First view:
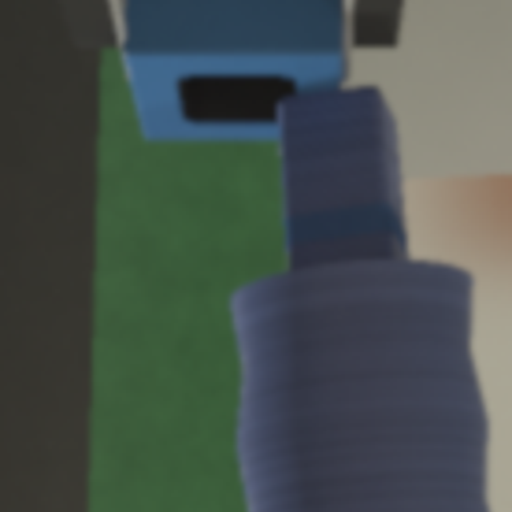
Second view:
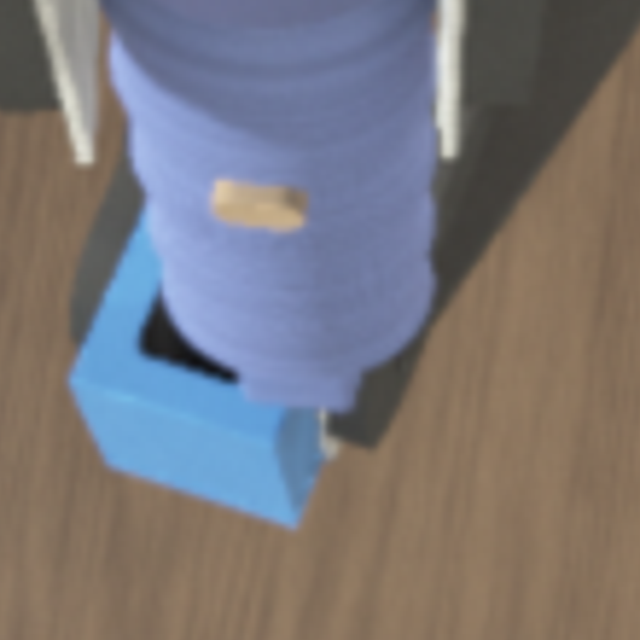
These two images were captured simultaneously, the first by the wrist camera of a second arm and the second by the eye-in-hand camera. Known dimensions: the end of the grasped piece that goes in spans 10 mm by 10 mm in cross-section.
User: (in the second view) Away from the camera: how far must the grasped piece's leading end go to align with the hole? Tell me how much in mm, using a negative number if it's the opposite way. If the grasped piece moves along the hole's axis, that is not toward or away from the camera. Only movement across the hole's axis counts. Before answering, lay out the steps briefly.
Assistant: The second view: tip at (304, 356), hole at (210, 316)
The first view: tip at (338, 110), hole at (238, 100)
Let g be the gap along the axis, d the offset away from the second view's camera, and s the offset to the right in the second view
s ≈ 7.2 mm
In the second view it looks -6.0 mm out along the axis: 0.41 g + 0.91 d - 0.04 s = -6.0
In the first view it looks 0.7 mm out along the axis: 0.91 g - 0.32 d - 0.26 s = 0.7
Solving: g = 0.5 mm, d = -6.5 mm
Answer: +6.5

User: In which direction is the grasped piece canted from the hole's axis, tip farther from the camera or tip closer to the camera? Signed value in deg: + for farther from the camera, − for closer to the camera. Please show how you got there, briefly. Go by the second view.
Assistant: If it were straight, the grasped piece would be seen about 23° from end-on
It's seen about 21° from end-on
Its rear end leans 23 - 21 = 2° closer to the camera, so its tip points farther from the camera
Answer: +2

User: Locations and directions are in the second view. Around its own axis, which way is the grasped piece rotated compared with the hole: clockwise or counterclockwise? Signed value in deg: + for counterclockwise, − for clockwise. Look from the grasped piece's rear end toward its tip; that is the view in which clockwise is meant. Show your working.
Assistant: Across its tip, its midline runs from (252, 351) to (356, 362)
Matched to the hole, that would run from (255, 340) to (354, 373)
So it's rolled about 14° counterclockwise
Answer: +14
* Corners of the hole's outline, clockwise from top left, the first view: (174, 74), (296, 74), (297, 124), (183, 124)
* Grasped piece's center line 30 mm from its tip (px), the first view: (361, 416)
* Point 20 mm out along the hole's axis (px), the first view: (233, 299)
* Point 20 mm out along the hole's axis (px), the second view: (181, 222)
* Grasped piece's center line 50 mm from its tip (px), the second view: (280, 109)
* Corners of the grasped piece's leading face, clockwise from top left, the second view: (259, 302), (363, 313), (350, 411), (245, 400)
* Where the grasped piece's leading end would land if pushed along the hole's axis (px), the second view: (305, 358)
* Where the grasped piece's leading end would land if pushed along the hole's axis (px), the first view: (338, 105)
